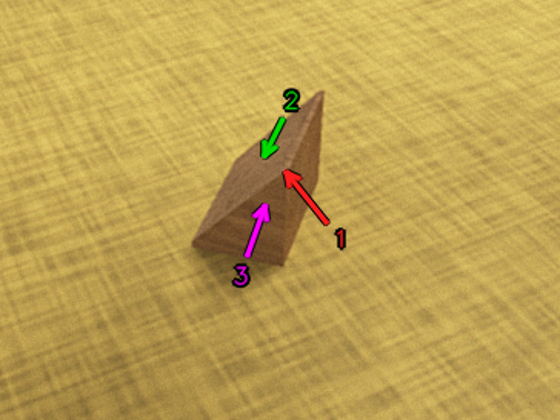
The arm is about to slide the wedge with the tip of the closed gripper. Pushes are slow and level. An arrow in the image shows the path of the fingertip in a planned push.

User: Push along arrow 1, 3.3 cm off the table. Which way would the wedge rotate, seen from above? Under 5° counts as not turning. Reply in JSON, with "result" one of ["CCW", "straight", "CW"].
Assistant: {"result": "CW"}
